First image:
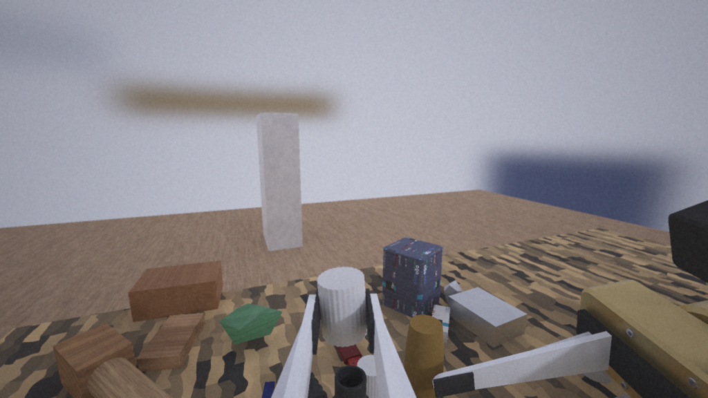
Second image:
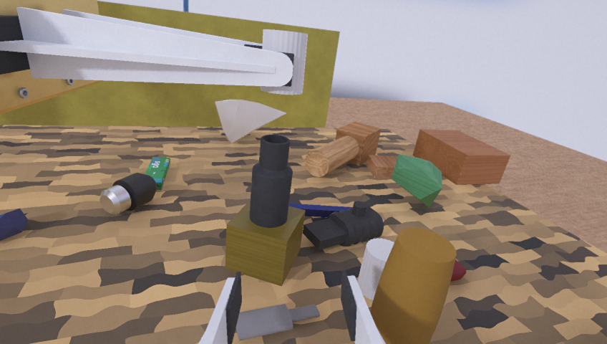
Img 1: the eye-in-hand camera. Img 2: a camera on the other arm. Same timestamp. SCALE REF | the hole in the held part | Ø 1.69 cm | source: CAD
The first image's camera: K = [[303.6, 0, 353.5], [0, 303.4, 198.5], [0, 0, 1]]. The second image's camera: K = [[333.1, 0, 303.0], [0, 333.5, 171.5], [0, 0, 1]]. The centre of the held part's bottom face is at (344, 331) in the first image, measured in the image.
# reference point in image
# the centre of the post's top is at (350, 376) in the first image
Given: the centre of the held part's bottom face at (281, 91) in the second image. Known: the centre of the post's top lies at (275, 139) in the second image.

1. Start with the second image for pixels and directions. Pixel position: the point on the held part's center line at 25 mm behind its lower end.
(285, 38)
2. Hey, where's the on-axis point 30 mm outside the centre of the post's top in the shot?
(280, 82)
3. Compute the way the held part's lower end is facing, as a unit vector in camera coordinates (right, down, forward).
[-0.09, 0.93, 0.35]
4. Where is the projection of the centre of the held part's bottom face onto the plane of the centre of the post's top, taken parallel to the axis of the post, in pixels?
(277, 137)
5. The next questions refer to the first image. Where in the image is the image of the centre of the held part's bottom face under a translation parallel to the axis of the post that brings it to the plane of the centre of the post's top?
(345, 375)
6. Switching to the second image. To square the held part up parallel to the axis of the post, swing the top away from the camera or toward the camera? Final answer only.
toward
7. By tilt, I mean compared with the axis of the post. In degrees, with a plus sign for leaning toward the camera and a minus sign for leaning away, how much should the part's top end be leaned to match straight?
+4°
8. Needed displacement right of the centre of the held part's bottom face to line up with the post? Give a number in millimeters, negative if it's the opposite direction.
-0.8
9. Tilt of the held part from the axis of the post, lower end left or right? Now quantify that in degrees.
right, 1 deg
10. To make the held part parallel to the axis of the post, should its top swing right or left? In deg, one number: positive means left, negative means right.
-1
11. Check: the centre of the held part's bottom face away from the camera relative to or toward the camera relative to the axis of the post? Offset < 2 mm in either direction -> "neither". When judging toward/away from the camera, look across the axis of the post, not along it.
away
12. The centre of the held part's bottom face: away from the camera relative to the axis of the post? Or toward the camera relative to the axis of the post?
away
